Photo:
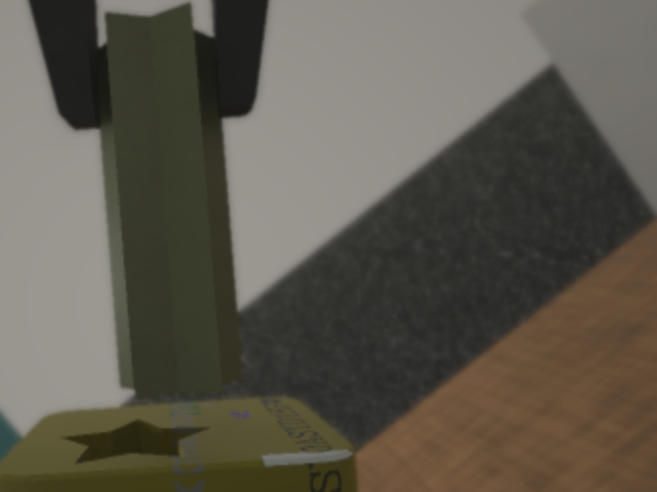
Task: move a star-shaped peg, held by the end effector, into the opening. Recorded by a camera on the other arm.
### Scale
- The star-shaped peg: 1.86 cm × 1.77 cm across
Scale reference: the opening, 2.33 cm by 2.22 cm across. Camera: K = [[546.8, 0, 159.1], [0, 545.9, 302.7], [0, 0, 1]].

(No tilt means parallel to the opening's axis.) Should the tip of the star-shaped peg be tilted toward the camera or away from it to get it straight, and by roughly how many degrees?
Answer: Away from the camera, 2°
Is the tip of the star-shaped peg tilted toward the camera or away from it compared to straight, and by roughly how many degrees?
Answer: Toward the camera, 2°
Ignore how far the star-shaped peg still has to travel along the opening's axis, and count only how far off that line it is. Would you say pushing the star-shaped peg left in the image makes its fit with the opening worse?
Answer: No
